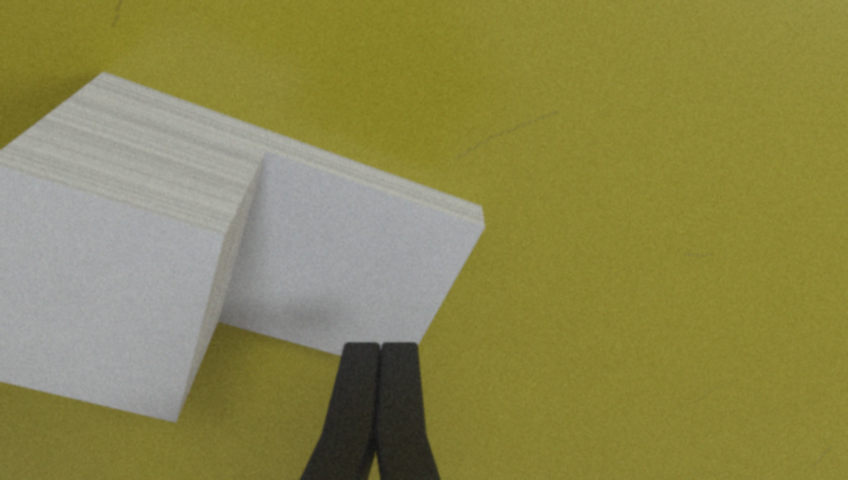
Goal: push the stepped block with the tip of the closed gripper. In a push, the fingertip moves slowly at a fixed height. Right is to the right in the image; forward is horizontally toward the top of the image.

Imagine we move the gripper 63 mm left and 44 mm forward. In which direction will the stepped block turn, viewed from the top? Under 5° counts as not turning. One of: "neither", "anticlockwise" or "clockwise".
anticlockwise
